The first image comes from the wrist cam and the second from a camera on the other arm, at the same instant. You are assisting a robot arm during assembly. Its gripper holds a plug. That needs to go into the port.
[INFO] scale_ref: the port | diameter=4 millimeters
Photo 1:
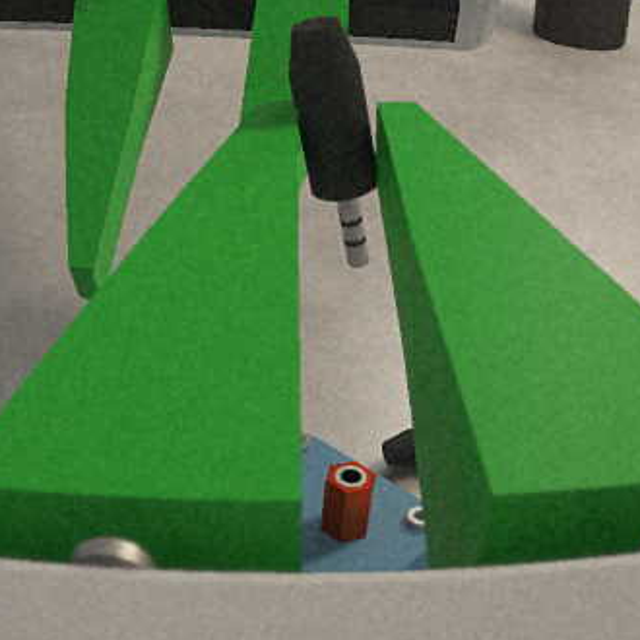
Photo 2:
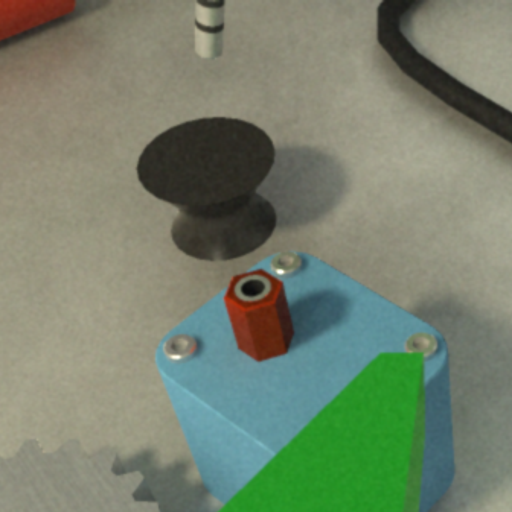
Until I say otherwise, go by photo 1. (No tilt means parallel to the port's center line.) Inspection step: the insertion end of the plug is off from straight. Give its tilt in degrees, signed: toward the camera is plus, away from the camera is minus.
-2.1°

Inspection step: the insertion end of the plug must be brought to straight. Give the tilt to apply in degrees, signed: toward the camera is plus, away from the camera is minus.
2.1°

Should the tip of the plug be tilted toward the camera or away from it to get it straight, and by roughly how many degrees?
Toward the camera, 2.1°

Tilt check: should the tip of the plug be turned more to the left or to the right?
left

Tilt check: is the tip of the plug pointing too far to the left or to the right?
right

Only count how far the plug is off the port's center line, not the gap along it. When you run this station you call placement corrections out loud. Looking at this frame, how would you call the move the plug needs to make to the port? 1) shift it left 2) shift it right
2
